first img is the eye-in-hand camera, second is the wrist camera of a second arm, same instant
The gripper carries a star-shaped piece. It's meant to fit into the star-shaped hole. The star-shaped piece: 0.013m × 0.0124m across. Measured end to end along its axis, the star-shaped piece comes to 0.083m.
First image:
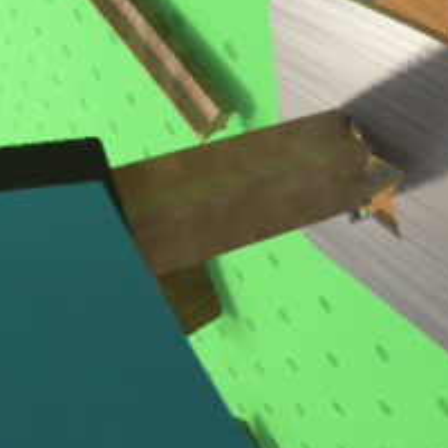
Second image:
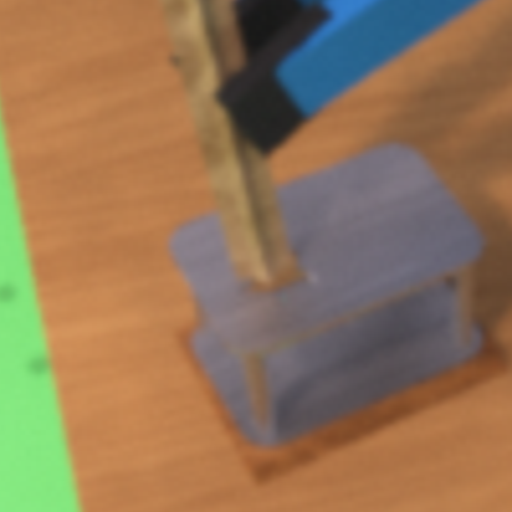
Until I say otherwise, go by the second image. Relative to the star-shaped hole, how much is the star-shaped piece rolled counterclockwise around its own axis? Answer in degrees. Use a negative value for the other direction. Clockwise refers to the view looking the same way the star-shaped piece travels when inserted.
6

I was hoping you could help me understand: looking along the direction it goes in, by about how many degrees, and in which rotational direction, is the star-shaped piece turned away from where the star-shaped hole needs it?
6° counterclockwise

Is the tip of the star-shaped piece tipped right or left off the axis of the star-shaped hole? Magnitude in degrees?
Right, 4°

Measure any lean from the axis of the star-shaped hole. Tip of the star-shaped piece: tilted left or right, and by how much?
Right by 4°

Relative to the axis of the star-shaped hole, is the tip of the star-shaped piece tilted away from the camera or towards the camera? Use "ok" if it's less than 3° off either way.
Towards

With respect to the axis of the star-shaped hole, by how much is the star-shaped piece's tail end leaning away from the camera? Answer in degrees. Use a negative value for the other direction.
9

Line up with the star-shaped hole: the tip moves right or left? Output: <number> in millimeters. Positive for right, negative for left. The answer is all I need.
2.9

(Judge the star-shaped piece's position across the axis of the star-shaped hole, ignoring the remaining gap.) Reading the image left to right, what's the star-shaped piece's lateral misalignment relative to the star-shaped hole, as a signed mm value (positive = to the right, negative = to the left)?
-2.9 mm

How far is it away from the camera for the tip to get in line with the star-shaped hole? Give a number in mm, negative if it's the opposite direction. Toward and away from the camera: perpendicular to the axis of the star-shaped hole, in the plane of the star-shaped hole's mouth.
-2.0

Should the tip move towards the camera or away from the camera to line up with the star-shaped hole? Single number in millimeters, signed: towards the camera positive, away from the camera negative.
2.0

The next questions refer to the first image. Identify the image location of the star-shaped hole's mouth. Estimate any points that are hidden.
(363, 181)

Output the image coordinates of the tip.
(345, 160)

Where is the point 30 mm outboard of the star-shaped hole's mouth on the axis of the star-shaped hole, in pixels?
(168, 282)

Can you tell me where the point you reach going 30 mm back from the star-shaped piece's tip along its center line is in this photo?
(142, 221)

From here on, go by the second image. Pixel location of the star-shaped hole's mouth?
(277, 275)

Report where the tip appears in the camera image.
(263, 266)

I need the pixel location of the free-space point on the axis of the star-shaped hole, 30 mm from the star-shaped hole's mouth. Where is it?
(263, 180)

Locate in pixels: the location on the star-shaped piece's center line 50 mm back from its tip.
(215, 77)

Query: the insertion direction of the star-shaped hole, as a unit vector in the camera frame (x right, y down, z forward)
[-0.01, 0.61, 0.79]

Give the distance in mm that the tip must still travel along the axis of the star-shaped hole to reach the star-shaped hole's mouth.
1.3 mm

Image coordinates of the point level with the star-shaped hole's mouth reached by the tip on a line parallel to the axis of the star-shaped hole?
(263, 270)

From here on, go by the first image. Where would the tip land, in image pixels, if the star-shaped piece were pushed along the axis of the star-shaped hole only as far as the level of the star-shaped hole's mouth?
(352, 156)
